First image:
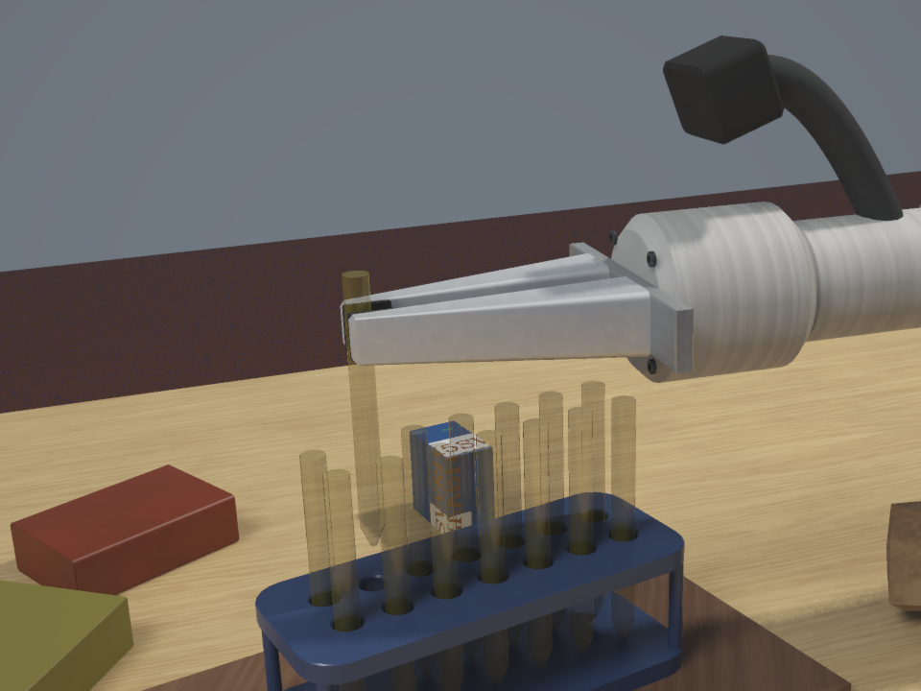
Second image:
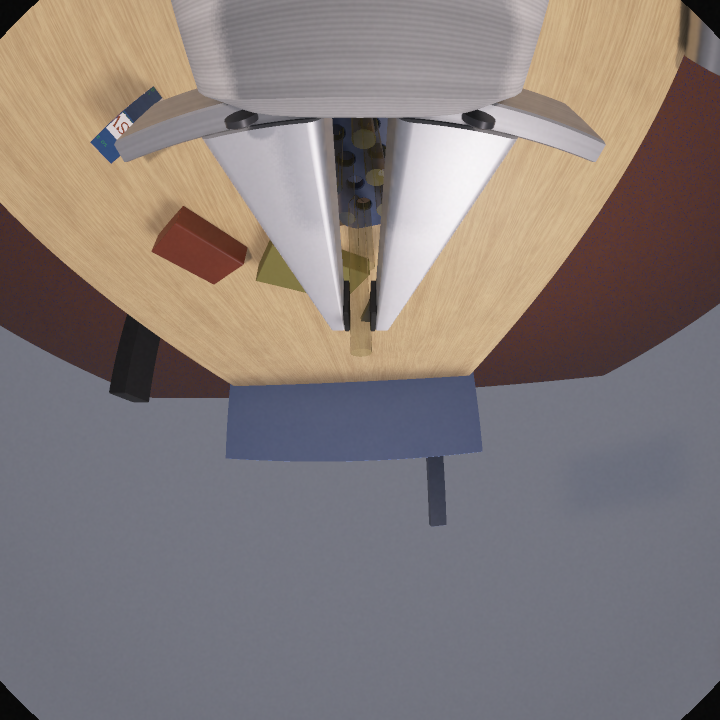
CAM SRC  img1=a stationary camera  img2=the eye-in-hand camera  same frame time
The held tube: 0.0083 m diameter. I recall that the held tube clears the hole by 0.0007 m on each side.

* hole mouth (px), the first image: (373, 583)
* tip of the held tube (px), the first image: (373, 544)
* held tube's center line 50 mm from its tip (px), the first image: (364, 403)
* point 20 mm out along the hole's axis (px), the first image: (370, 529)
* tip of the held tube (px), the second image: (355, 196)
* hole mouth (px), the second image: (355, 182)
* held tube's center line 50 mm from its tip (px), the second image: (358, 264)
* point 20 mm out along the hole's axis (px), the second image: (356, 203)
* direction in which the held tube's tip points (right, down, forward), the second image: [-0.03, -0.94, 0.35]
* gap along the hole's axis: 14 mm
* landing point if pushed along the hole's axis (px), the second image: (355, 181)
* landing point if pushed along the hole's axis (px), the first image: (376, 582)

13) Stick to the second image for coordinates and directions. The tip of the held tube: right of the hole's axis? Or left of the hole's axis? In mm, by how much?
0 mm

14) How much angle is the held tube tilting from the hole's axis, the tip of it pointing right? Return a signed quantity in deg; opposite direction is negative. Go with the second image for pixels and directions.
0

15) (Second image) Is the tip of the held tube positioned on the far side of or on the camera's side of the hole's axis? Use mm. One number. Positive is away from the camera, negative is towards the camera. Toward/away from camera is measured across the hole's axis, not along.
-1
